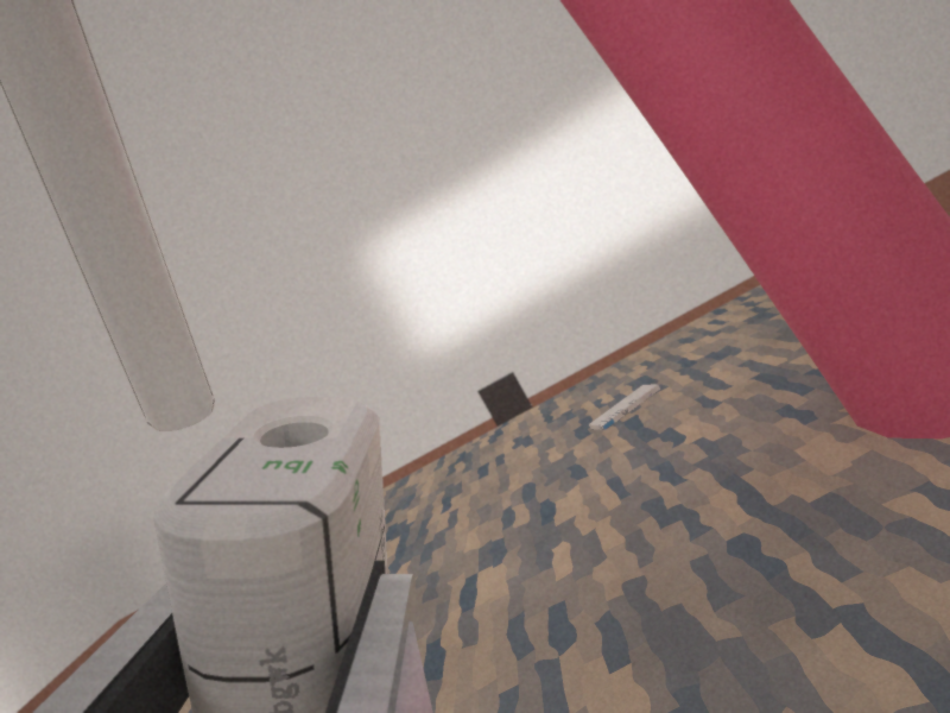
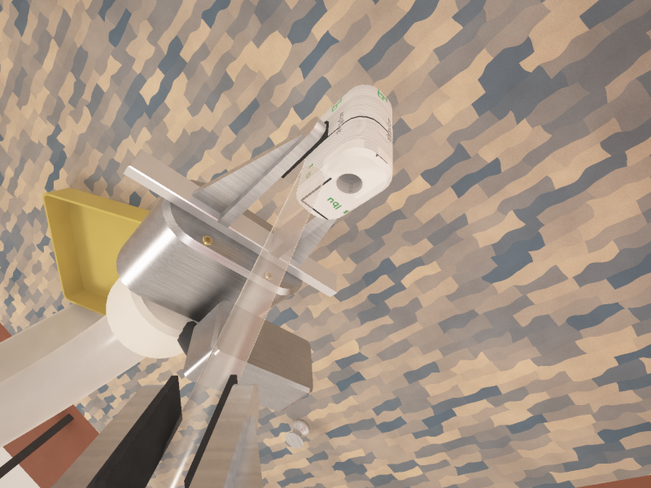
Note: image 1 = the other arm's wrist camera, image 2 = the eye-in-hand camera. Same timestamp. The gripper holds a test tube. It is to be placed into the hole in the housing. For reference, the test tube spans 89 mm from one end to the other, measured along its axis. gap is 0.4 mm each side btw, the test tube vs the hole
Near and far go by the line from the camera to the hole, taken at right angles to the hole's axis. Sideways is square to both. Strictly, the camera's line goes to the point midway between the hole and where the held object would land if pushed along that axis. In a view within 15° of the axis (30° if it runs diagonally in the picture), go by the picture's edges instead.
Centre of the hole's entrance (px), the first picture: [294, 430]
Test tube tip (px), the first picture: [183, 415]
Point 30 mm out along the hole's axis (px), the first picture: [270, 204]
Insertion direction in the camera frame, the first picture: [0.00, 0.96, 0.29]
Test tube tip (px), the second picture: [313, 174]
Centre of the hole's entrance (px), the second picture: [349, 185]
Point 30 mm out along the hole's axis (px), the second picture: [341, 254]
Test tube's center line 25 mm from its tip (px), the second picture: [285, 233]
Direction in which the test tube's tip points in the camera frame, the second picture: [0.29, -0.78, 0.55]
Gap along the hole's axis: 4 mm
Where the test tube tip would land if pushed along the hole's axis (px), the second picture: [314, 167]
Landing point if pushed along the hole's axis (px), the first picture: [187, 440]

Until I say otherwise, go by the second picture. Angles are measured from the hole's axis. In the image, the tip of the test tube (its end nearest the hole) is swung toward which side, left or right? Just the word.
right

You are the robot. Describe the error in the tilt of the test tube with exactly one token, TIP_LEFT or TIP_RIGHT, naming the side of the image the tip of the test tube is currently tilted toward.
TIP_RIGHT

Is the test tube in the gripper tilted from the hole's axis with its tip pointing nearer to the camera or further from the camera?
Nearer

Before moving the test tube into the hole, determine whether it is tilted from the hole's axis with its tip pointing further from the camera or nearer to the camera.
Nearer

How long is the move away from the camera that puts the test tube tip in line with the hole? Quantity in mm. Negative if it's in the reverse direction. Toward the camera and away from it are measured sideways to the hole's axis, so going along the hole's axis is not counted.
5

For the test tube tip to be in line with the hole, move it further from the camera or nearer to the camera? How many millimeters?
5 mm further
